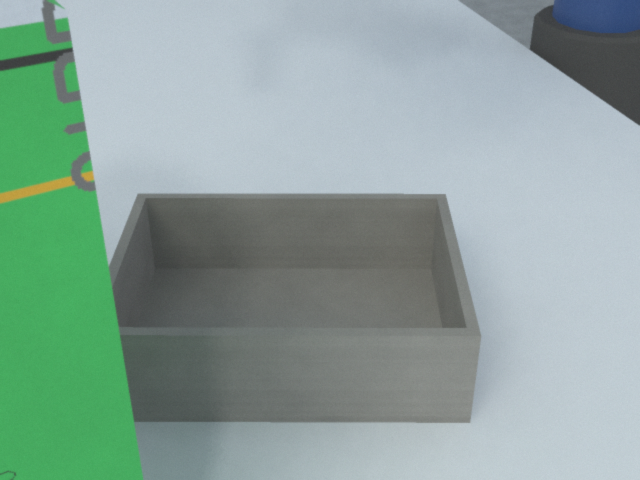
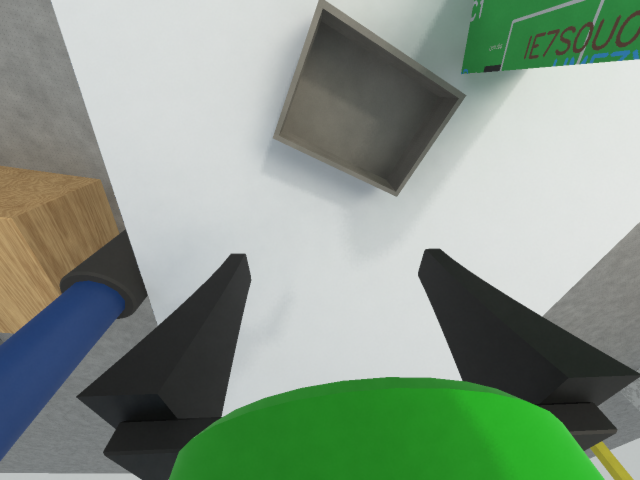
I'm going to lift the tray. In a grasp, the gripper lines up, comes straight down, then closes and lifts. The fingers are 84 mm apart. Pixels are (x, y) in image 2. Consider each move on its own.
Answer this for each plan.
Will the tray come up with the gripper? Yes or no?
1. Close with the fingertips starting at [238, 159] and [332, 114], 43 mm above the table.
No
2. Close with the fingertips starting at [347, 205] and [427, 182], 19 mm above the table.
No
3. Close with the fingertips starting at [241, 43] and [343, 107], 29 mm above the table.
Yes
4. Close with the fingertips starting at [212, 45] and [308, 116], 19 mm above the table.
Yes
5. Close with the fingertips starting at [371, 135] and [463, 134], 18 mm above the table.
Yes
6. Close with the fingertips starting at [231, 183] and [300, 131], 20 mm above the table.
Yes
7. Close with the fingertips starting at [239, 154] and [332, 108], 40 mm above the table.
No
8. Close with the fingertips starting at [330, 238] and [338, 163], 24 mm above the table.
No
